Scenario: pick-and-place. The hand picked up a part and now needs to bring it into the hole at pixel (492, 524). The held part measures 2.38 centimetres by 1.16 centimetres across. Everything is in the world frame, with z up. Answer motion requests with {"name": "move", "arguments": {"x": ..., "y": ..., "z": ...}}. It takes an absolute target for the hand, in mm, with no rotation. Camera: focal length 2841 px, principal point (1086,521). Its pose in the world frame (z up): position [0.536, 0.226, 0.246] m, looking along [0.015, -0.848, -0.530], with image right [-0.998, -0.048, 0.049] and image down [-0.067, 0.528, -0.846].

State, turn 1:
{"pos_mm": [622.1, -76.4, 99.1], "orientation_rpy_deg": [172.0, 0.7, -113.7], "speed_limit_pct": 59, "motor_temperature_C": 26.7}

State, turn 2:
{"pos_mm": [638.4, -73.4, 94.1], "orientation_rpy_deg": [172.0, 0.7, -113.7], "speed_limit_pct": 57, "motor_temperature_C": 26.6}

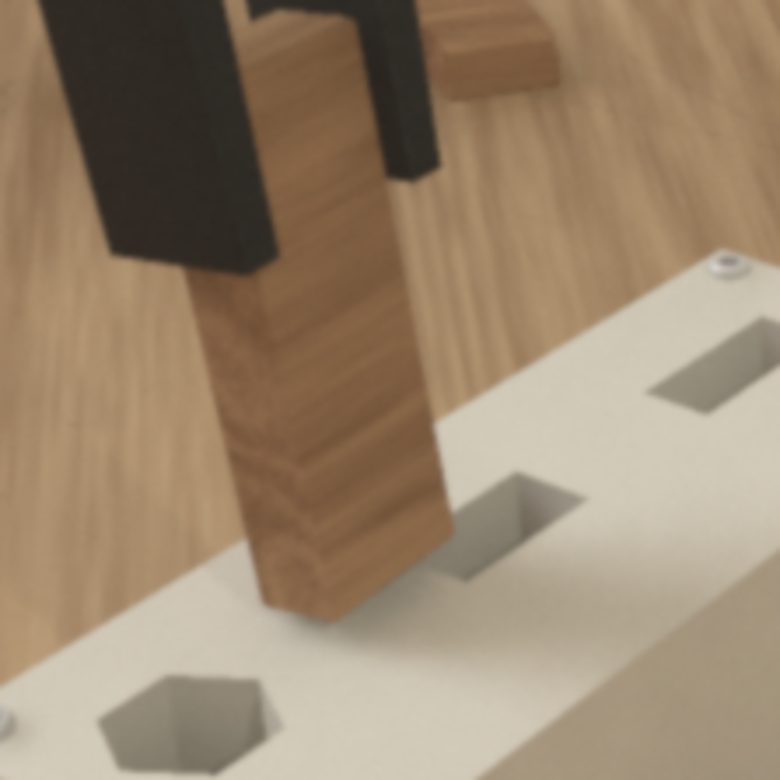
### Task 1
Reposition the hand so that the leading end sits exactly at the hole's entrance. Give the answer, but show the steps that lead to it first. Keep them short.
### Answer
Now at [638.4, -73.4, 94.1]
Move by [-12.4, -17.3, -2.6]
x: 638.4 - 12.4 = 626.0
y: -73.4 - 17.3 = -90.7
z: 94.1 - 2.6 = 91.5
Final answer: {"name": "move", "arguments": {"x": 626.0, "y": -90.7, "z": 91.5}}

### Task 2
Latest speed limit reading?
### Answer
57%

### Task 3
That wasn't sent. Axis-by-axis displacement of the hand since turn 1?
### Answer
[16.3, 3.0, -5.0]

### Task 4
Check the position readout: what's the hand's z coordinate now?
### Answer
94.1 mm
